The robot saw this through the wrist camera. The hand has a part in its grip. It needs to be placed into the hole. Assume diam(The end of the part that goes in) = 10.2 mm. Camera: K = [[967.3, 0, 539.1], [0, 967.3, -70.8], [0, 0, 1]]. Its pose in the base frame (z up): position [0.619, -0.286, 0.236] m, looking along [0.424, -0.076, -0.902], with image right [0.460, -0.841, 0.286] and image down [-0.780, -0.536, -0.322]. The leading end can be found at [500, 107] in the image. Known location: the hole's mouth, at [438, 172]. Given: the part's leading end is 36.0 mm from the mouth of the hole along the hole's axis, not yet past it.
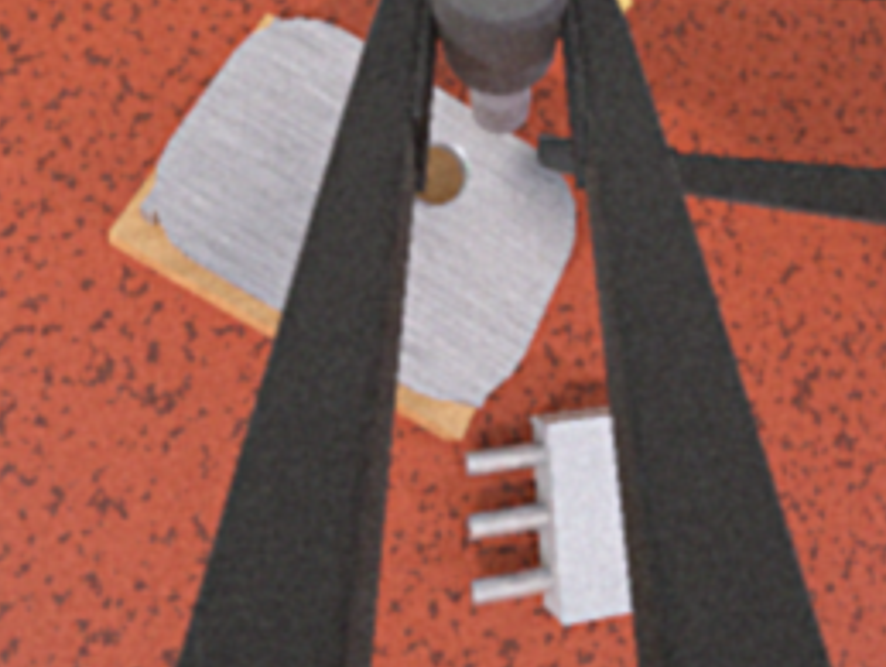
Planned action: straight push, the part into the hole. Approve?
No. Tilt the part's tail end 17° right, pivoting on its leading end. Move the part 2.4 mm left and 5.6 mm down in the image. Then guide it straight in.
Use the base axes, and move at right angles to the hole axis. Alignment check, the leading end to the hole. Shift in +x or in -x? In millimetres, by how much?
6.0 mm -x
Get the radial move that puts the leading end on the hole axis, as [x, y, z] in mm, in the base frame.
[-6.0, -0.4, 0.5]
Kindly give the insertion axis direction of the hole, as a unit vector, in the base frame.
[-0.09, 0.00, -1.00]
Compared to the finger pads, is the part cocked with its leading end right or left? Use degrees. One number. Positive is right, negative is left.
0
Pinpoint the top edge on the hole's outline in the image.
[439, 141]
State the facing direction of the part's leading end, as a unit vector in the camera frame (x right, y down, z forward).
[-0.04, 0.40, 0.92]
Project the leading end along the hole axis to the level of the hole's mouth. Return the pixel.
[450, 146]
